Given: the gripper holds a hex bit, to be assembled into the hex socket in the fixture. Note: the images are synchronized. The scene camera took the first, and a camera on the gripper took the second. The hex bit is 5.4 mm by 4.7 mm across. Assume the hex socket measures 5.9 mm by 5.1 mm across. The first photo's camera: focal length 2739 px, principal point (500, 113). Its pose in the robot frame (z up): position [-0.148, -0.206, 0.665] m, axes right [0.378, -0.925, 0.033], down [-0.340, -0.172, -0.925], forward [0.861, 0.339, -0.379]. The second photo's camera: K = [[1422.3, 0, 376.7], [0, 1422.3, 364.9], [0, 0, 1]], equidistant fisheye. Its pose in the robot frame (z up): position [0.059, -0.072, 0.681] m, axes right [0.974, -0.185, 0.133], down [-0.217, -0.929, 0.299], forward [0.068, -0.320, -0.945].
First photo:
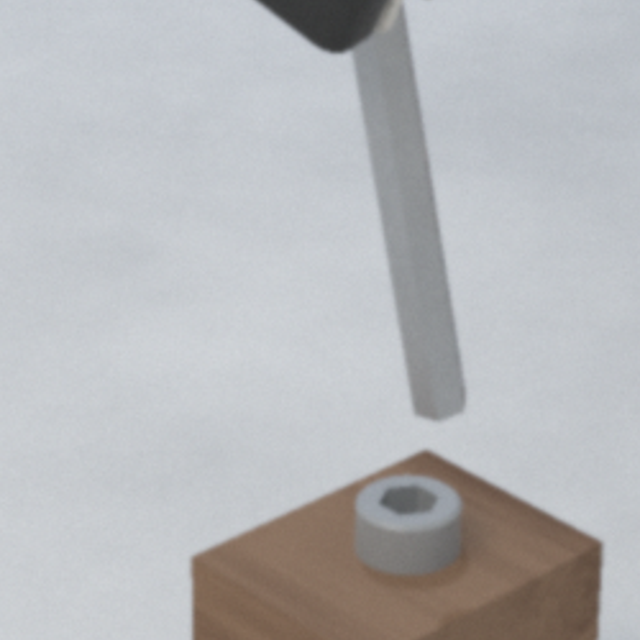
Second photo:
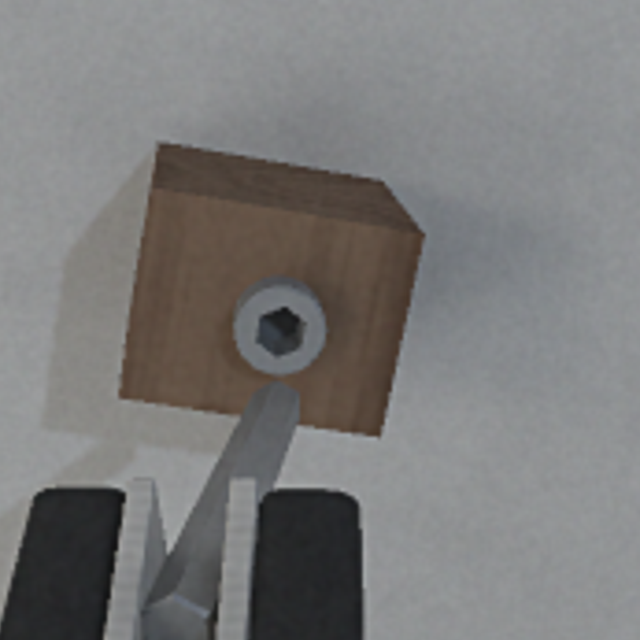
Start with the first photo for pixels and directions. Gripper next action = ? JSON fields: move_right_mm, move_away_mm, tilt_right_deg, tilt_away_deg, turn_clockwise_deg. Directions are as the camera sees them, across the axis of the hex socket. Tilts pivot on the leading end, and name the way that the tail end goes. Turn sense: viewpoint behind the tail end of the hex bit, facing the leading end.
{"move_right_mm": -2.8, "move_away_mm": 3.4, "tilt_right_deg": 9, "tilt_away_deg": 6, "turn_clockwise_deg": 12}
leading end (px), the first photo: (440, 407)
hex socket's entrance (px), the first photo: (408, 500)
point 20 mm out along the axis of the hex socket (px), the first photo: (413, 310)
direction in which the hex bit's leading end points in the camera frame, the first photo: [0.13, 0.87, 0.48]
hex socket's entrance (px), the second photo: (281, 332)
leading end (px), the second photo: (277, 404)
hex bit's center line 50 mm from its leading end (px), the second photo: (194, 591)
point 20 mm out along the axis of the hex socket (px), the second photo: (295, 389)
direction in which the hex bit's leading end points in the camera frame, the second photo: [0.05, -0.23, 0.97]
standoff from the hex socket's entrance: 12 mm
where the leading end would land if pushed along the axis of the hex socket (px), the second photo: (270, 369)
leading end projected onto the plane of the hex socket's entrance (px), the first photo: (437, 519)
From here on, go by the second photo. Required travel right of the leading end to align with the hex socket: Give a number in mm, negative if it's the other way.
+2
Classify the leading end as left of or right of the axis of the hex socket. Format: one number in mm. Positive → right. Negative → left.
-2
